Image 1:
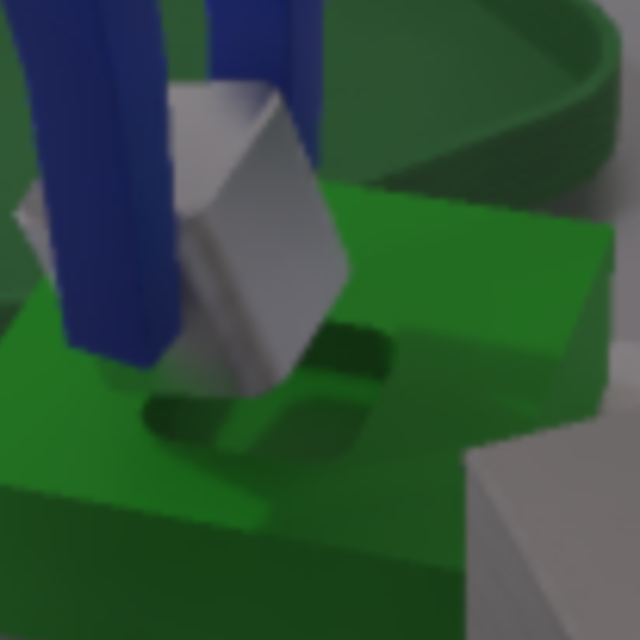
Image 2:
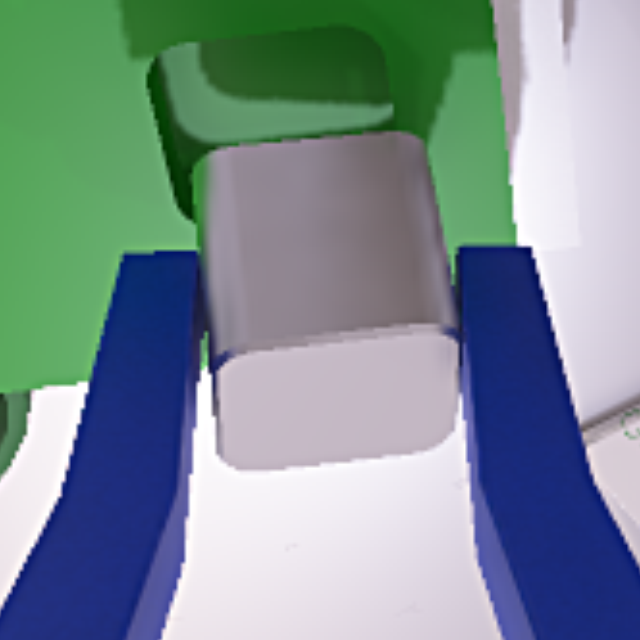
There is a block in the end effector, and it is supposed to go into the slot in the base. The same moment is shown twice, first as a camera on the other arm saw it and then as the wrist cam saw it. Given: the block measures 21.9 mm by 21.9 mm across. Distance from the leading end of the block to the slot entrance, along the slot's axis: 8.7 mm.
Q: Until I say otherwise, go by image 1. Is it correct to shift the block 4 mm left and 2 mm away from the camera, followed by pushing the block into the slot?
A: Not yet. That move goes the wrong way. Tilt the block's rear end 16.1 degrees right and 2.2 degrees towards the camera, pivoting on its leading end. Twist it 7.2 degrees counterclockwise, as seen from its rear end. Move the block 4 mm right and 2 mm away from the camera. Then guide it straight in.
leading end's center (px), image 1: [229, 327]
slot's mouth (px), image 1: [270, 382]
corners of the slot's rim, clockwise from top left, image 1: [205, 299], [408, 333], [341, 471], [127, 432]
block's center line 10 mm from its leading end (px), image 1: [192, 248]
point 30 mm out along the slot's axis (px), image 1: [248, 132]
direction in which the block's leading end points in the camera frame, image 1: [0.31, 0.67, 0.68]
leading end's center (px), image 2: [310, 205]
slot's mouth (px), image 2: [277, 131]
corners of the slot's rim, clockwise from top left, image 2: [137, 48], [379, 19], [407, 207], [183, 234]
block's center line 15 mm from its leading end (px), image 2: [329, 339]
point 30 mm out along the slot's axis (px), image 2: [272, 341]
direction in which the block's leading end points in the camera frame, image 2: [-0.16, -0.76, 0.62]
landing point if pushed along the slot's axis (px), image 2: [310, 150]
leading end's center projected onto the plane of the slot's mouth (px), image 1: [235, 394]
